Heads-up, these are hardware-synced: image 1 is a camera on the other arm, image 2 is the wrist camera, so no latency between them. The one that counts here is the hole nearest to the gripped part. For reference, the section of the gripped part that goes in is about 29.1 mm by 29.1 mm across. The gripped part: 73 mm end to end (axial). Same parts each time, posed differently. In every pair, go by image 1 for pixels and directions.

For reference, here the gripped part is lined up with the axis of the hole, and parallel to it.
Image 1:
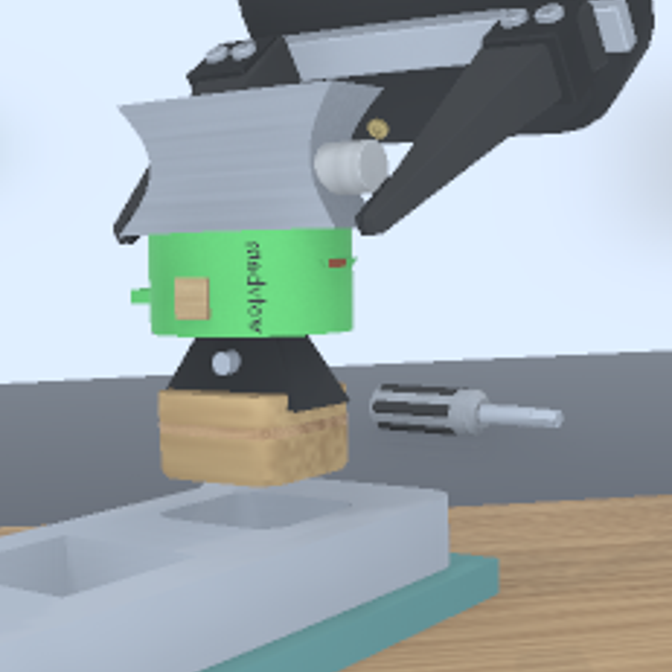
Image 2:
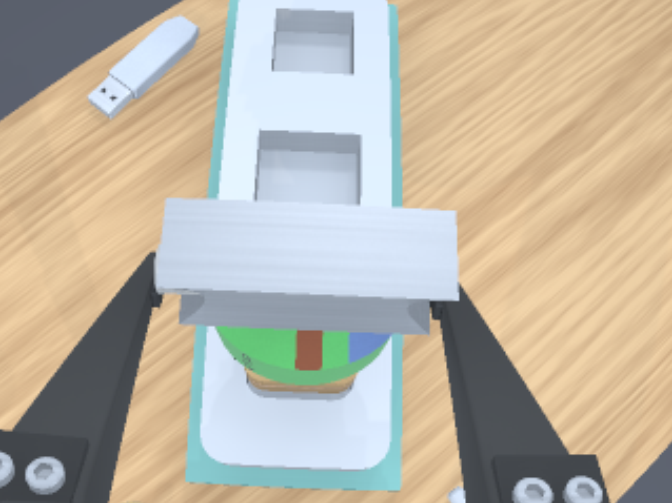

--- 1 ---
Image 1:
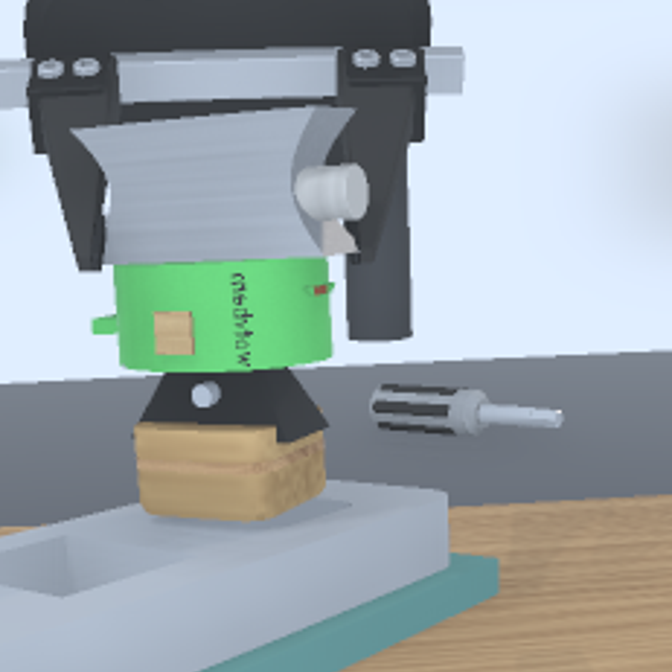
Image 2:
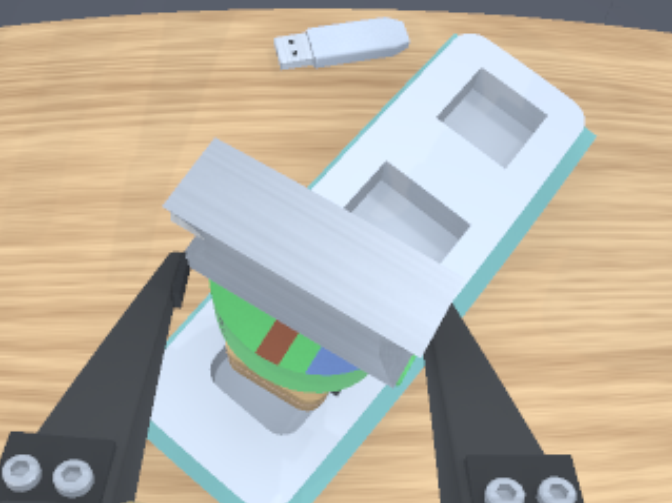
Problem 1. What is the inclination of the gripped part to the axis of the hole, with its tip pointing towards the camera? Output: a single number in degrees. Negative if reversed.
-2

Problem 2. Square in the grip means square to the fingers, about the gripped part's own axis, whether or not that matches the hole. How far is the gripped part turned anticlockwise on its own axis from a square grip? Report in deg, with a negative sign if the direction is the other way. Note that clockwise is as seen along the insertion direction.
-29

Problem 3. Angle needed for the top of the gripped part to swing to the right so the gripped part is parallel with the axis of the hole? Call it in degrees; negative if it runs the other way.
+2

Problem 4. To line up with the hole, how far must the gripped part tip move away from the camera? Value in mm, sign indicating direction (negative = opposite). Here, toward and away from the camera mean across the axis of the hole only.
+5

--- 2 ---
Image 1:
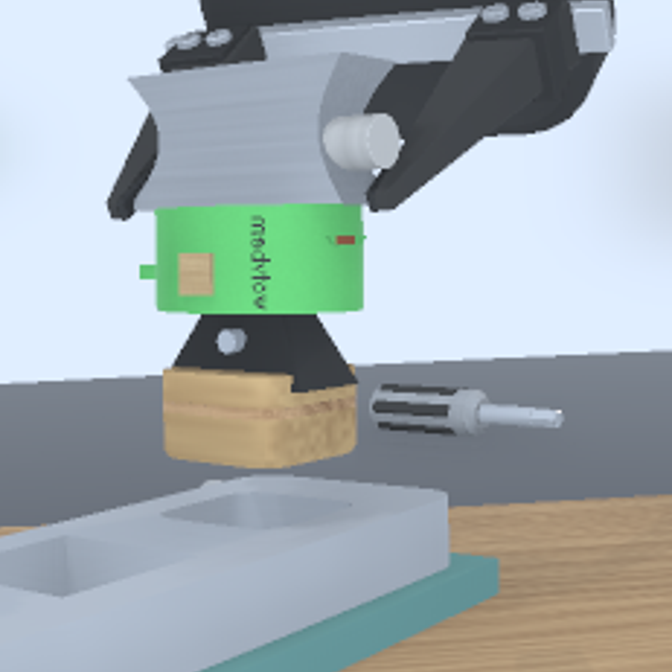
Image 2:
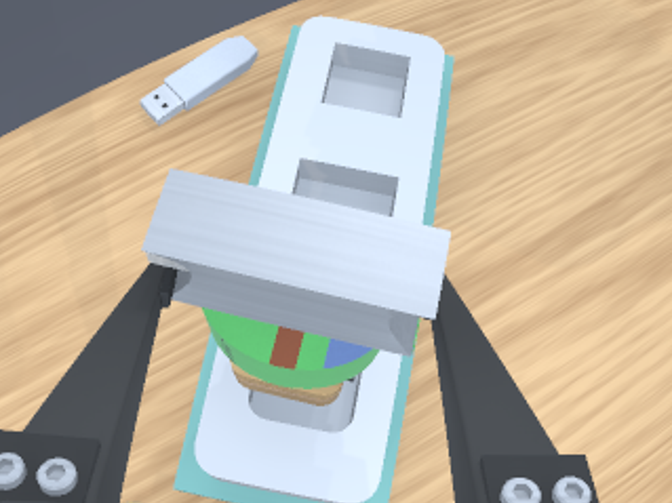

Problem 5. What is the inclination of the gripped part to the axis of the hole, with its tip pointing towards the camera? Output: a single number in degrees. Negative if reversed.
0

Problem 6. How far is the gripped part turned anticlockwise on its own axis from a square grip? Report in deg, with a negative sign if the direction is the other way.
-12

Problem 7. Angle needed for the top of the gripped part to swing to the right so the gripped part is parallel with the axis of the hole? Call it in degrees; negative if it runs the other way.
-1

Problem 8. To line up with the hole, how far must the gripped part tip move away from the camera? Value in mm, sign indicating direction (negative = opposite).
+6
